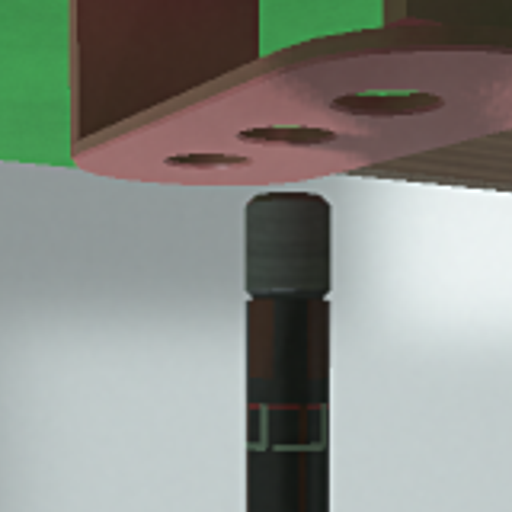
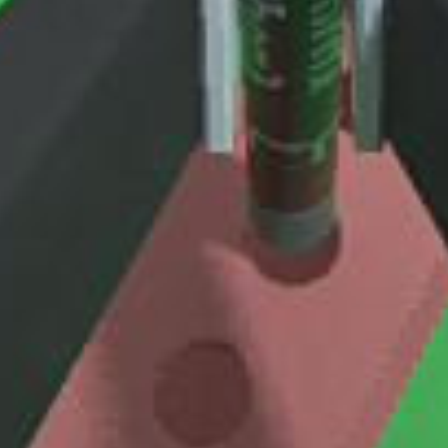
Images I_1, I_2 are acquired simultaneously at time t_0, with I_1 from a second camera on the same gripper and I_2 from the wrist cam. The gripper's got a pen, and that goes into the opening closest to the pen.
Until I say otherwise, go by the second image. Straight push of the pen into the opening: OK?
Yes. It's lined up and straight, so slide it straight in.
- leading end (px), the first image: x=288, y=196
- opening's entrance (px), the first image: x=287, y=136
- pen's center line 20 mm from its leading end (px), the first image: x=287, y=387
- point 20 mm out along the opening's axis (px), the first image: x=287, y=328
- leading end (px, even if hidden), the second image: x=291, y=212
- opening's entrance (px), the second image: x=292, y=236
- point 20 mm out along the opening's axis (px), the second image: x=292, y=158
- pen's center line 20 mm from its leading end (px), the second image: x=291, y=129
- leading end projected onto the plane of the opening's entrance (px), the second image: x=291, y=235
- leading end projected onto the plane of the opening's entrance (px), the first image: x=288, y=136
